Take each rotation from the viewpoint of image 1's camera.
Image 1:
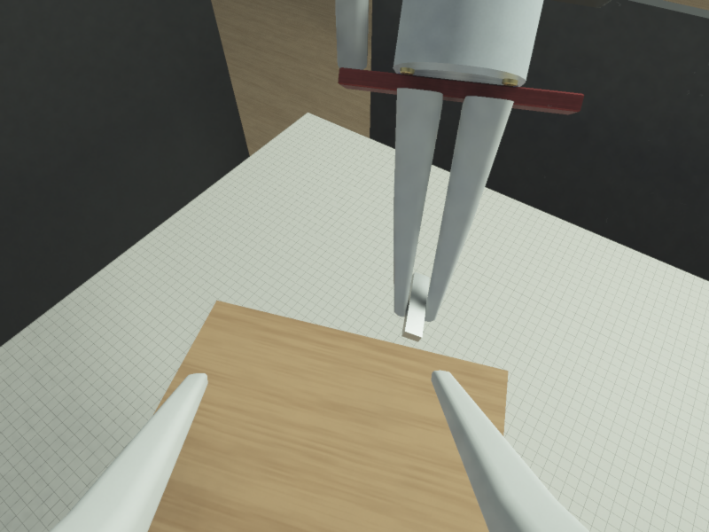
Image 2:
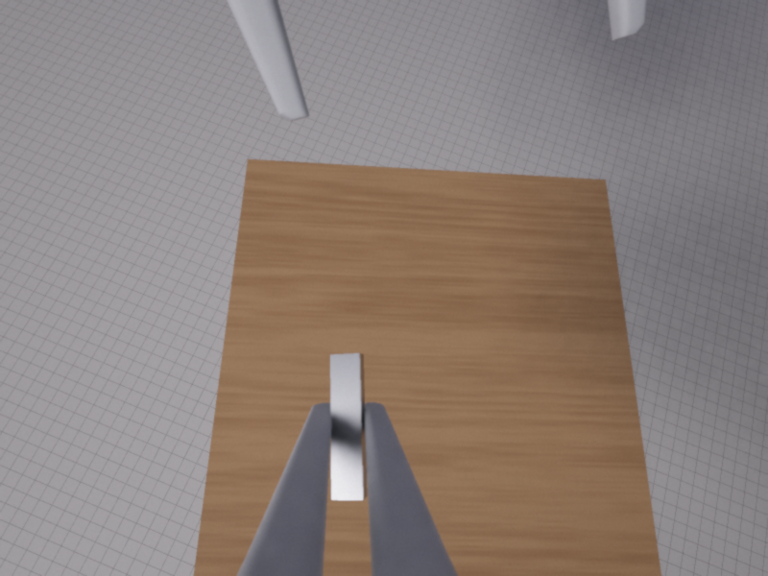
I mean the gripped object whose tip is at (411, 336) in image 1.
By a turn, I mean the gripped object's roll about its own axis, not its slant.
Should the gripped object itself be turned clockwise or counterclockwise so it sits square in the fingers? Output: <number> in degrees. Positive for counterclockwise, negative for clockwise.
+16.1
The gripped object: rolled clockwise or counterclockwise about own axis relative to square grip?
clockwise
